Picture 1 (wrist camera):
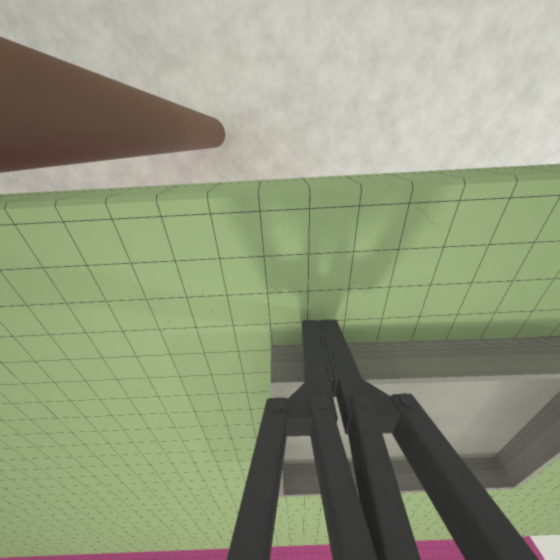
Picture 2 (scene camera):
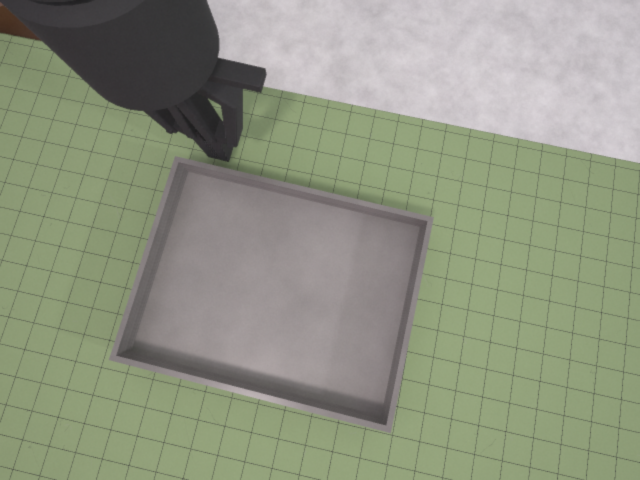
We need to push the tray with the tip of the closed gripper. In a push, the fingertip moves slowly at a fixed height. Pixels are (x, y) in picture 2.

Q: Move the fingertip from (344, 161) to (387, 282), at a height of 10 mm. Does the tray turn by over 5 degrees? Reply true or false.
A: true
